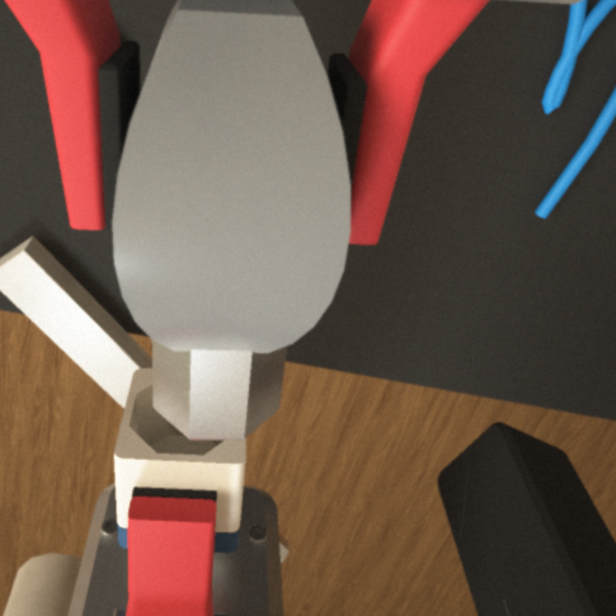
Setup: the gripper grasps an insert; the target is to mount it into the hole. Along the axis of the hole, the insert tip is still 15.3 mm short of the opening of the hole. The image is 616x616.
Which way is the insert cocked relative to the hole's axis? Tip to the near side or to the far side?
far side

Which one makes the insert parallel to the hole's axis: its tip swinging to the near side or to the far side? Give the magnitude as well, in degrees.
2 degrees to the near side

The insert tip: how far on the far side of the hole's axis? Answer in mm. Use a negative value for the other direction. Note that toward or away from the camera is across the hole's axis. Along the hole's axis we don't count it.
-11

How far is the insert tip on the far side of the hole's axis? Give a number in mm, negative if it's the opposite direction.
-11

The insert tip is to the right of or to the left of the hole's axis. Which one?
right
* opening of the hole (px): (185, 411)
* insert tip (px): (216, 393)
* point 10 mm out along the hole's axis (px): (186, 370)
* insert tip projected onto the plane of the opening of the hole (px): (212, 461)
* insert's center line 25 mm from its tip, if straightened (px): (223, 259)
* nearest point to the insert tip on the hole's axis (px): (186, 347)
